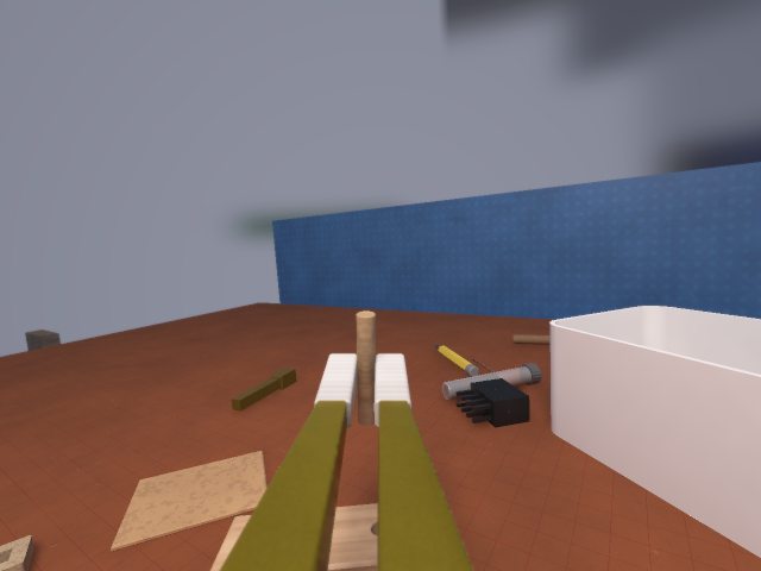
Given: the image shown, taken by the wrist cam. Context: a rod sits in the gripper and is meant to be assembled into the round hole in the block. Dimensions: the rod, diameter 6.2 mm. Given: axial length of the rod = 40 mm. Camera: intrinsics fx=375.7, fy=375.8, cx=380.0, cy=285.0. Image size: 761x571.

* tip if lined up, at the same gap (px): [372, 423]
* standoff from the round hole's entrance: 0.0401 m
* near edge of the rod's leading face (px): [366, 426]
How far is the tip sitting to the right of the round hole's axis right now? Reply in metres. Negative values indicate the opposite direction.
-0.0021
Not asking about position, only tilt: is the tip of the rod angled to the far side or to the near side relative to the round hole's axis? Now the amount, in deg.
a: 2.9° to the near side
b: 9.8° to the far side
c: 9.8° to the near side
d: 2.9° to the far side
b
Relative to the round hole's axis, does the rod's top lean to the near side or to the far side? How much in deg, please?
near side, 9.8°
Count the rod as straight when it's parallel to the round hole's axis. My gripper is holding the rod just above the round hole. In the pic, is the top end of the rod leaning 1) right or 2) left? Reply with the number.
1
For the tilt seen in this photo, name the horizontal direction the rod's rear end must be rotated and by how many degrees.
Left, 3.1°
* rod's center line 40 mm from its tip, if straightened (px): [358, 309]
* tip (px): [366, 420]
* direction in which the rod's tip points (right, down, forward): [0.00, 0.96, 0.28]
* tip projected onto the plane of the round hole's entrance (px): [373, 523]
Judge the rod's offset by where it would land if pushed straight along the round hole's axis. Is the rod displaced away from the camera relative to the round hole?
Yes
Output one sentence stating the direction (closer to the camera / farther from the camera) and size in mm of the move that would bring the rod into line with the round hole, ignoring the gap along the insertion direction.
Move it 2.4 mm closer to the camera.
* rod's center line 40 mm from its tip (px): [365, 314]
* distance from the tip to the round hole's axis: 0.0032 m
